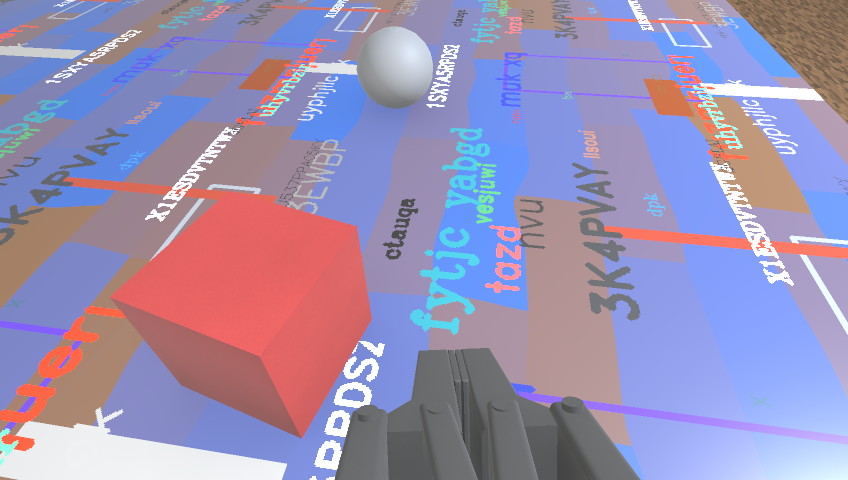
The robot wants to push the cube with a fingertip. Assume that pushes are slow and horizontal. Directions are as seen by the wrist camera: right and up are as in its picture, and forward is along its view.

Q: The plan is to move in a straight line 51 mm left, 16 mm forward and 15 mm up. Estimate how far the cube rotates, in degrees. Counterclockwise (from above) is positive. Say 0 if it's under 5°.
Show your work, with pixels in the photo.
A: The push goes from (455, 384) to (302, 325).
In the photo, it goes mostly left.
The center of mass is at (264, 310). Projected to the push's height, it's at (266, 316).
The push's line passes through the center of mass.
Pushing left, through the center of mass, slides it with almost no turn.
Answer: 0
